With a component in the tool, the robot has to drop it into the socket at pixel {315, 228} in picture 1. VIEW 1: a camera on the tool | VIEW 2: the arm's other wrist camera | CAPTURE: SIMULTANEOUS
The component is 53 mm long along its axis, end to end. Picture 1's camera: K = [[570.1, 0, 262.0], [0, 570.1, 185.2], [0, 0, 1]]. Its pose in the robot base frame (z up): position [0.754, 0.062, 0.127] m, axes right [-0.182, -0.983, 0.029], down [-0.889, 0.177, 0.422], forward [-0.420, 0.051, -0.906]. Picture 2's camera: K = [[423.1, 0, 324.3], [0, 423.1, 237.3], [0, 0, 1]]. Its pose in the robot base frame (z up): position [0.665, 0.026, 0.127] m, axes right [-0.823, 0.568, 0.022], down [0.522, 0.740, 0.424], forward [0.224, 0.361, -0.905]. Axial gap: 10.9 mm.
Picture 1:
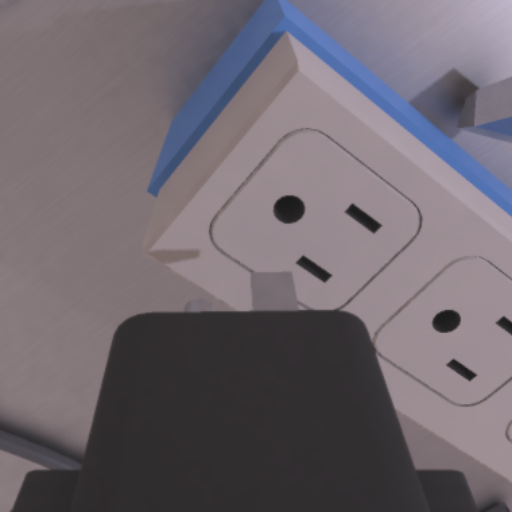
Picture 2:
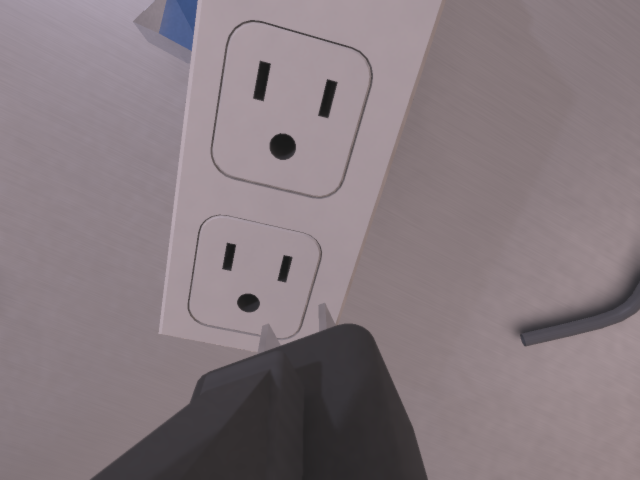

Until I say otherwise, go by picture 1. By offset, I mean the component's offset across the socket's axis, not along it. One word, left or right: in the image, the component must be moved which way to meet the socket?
right

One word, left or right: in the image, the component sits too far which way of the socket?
left

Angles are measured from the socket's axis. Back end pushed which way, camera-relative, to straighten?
Toward the camera.

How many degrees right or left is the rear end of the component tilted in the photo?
2° right.

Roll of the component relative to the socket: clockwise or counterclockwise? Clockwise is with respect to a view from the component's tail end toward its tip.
counterclockwise

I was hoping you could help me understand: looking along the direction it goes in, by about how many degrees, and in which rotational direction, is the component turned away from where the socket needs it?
37° counterclockwise

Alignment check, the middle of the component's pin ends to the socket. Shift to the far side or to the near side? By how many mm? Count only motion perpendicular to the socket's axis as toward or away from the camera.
6.7 mm to the near side
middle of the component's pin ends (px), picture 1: (236, 308)
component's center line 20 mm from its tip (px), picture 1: (240, 409)
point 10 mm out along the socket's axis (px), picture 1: (323, 260)
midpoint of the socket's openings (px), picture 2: (253, 282)
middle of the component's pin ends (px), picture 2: (308, 343)
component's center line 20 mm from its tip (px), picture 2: (308, 414)
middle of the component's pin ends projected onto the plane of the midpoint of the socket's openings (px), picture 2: (309, 313)
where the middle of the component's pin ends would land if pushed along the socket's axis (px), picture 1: (237, 269)

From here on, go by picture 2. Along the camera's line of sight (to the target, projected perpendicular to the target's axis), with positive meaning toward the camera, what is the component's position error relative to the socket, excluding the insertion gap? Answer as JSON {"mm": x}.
{"mm": -7.0}
